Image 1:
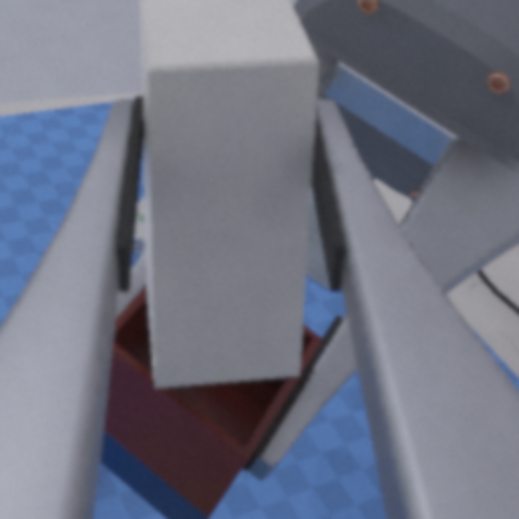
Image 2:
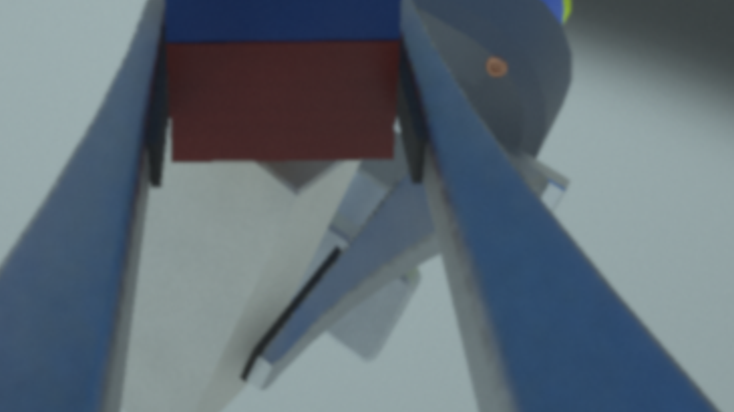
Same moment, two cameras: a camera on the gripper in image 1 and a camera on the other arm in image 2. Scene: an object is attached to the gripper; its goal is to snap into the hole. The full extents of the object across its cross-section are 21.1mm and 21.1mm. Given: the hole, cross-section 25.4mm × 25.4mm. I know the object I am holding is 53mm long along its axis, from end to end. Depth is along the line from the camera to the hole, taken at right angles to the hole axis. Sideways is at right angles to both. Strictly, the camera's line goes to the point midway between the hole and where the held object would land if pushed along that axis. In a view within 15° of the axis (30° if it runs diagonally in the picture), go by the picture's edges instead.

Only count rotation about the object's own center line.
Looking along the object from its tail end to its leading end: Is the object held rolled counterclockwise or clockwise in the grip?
counterclockwise

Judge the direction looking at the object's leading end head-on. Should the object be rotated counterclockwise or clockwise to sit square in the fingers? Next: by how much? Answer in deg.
counterclockwise, 6°
